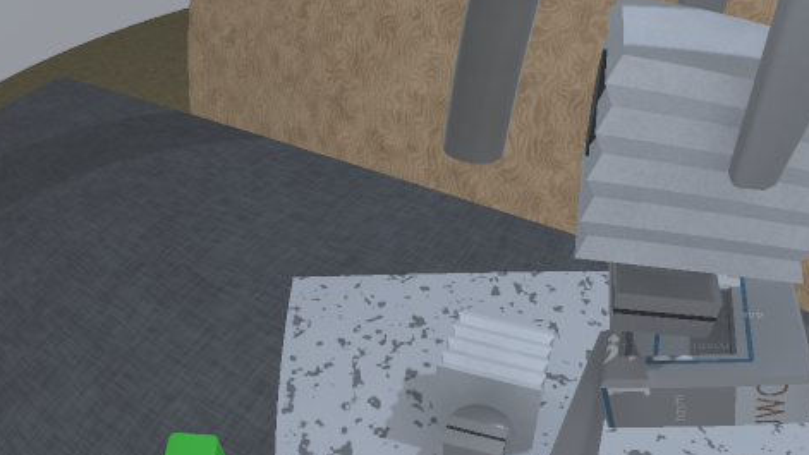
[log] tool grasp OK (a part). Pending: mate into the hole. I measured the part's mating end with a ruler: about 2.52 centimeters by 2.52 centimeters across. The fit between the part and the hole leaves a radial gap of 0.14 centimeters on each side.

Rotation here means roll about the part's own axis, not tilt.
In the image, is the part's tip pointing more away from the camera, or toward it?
away
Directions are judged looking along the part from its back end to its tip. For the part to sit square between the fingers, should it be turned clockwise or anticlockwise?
anticlockwise
